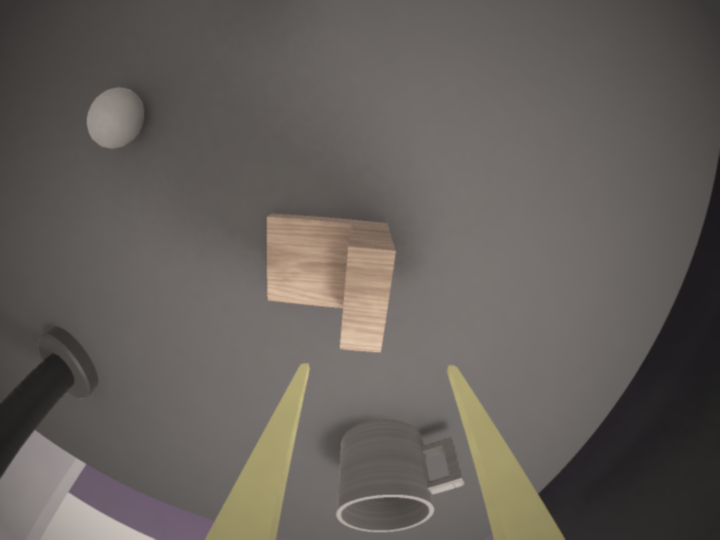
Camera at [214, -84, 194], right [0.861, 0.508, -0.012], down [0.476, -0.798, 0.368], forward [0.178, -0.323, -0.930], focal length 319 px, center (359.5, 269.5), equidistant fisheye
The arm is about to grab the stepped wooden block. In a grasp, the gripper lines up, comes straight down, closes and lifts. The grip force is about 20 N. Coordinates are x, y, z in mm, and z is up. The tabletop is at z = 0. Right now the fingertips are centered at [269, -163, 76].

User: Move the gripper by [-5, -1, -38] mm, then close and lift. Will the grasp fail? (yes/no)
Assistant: no

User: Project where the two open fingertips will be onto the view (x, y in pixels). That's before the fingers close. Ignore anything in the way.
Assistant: [310, 322] and [425, 325]
